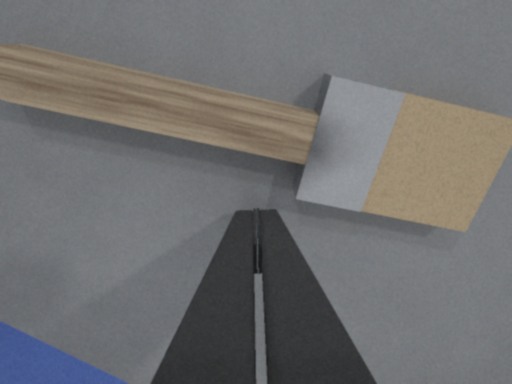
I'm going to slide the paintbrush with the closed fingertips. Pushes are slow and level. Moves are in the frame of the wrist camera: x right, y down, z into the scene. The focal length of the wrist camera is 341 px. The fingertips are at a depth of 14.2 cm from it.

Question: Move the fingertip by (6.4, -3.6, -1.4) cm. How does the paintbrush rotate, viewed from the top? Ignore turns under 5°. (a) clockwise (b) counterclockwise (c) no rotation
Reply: b

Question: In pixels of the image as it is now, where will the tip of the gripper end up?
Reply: (426, 129)

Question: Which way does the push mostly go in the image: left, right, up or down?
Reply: right

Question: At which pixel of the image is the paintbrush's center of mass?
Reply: (305, 136)

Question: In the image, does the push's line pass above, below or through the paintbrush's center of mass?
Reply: Below it

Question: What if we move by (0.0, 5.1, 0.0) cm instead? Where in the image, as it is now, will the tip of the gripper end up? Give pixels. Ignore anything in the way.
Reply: (256, 343)
